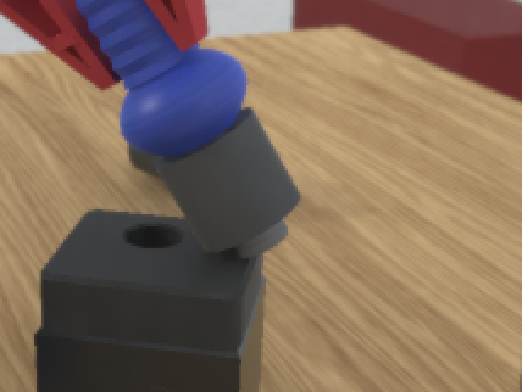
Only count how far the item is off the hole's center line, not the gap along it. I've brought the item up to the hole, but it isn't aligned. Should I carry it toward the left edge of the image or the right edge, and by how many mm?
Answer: The left edge, 24.6 mm
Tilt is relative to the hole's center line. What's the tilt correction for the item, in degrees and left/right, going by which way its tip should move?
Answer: 31.2° left
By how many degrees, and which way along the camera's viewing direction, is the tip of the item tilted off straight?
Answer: 6.7° toward the camera
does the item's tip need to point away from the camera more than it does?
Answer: yes
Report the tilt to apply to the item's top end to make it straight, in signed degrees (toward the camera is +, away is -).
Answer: +6.7°
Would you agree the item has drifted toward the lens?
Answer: Yes
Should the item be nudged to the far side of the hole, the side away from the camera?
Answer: Yes
